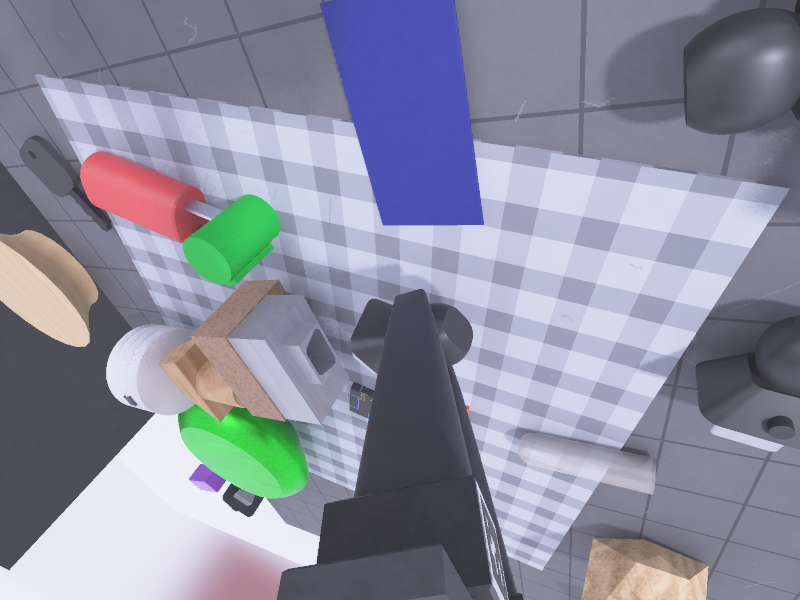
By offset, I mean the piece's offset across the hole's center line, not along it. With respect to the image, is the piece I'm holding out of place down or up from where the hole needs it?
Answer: up
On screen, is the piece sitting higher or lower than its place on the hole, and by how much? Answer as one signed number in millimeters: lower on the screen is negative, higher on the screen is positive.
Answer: +1 mm
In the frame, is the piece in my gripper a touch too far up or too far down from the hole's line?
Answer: up
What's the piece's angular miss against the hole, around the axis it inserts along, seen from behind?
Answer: 8 degrees counterclockwise
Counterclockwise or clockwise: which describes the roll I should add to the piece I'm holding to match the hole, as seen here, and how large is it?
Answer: Clockwise, 8°.
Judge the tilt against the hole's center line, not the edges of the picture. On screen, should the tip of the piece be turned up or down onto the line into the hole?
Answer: up
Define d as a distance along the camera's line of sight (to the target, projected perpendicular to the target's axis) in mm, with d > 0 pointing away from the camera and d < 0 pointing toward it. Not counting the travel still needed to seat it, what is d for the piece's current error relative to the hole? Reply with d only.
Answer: -2
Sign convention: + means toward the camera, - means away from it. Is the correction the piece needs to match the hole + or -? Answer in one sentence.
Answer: The correction is -.
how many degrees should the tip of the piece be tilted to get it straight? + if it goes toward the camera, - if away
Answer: +16°
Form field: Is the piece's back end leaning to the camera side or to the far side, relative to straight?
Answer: The back end leans 16° to the camera side.
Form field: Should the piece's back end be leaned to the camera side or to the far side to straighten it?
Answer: The back end should be leaned 16° to the far side.
